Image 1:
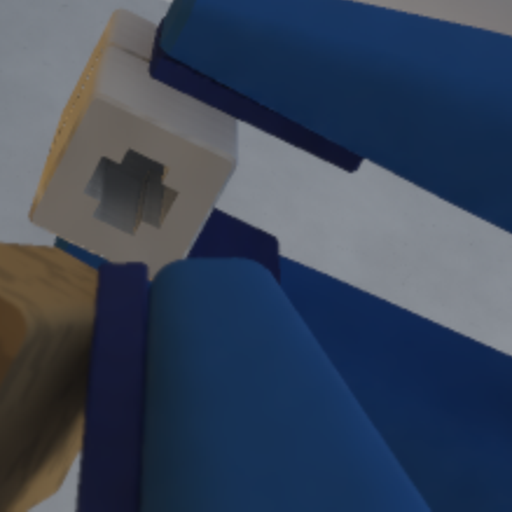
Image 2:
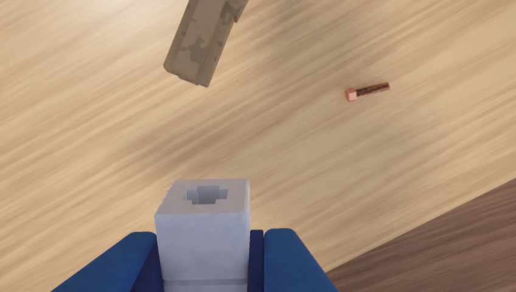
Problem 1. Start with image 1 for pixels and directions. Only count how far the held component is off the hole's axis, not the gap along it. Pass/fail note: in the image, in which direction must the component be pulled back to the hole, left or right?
Left
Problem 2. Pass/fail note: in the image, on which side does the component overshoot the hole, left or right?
Right
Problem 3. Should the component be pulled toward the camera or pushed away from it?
pulled
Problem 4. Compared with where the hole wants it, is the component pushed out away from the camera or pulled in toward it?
Pushed out
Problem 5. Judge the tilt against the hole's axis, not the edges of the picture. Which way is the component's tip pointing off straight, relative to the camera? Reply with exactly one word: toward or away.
away
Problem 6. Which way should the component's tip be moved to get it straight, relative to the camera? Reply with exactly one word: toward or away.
toward
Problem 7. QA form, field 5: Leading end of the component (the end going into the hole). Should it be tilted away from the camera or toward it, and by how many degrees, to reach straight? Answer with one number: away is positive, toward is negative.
-28°
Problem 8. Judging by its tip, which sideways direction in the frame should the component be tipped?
Left
